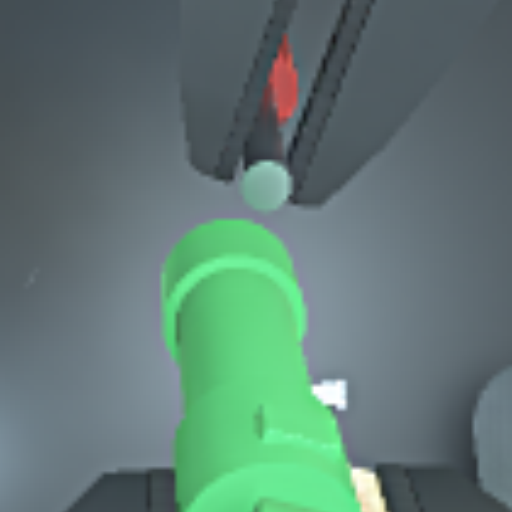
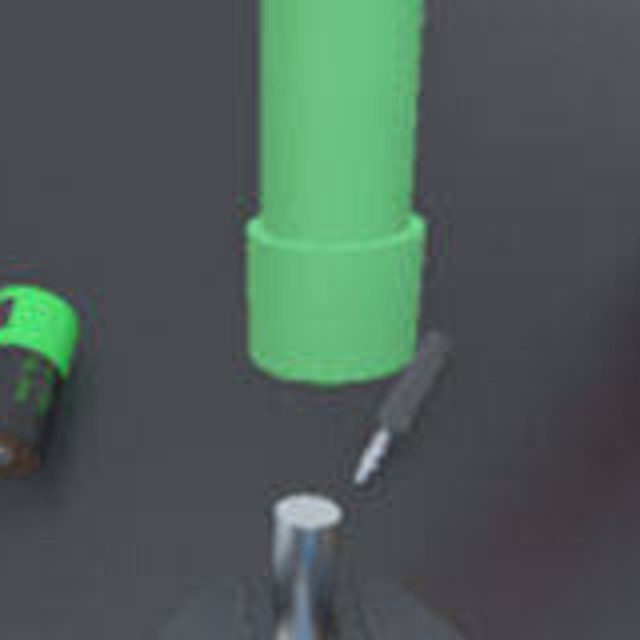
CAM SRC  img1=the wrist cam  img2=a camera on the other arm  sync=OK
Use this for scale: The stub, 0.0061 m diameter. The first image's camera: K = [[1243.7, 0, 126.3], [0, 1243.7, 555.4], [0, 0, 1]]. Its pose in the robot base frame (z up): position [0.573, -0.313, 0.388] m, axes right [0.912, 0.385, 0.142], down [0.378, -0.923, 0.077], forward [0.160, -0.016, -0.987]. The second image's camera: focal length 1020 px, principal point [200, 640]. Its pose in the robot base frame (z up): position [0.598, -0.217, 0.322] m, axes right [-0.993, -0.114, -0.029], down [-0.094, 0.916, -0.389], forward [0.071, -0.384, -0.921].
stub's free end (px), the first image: [266, 186]
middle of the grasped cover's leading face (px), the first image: [227, 282]
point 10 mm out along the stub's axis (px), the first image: [269, 213]
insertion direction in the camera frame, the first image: [0.05, -0.56, 0.83]
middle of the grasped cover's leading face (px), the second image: [331, 353]
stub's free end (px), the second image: [307, 511]
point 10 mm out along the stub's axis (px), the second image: [315, 414]
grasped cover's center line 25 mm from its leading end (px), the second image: [340, 56]
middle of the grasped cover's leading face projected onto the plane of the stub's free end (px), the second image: [321, 471]
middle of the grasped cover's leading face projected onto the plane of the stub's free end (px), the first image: [225, 245]
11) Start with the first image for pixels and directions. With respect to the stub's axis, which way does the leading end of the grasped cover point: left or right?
left
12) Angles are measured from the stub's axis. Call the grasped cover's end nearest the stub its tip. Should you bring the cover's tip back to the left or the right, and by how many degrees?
The right, 3°
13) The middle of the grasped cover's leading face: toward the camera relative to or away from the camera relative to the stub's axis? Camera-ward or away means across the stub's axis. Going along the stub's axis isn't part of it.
away
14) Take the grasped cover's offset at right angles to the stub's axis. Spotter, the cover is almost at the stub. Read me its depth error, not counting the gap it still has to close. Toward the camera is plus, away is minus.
-6.9 mm
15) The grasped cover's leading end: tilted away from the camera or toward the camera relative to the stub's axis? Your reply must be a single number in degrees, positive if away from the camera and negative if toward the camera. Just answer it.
-1
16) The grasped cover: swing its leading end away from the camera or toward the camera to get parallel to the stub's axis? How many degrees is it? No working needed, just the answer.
away, 1 degree
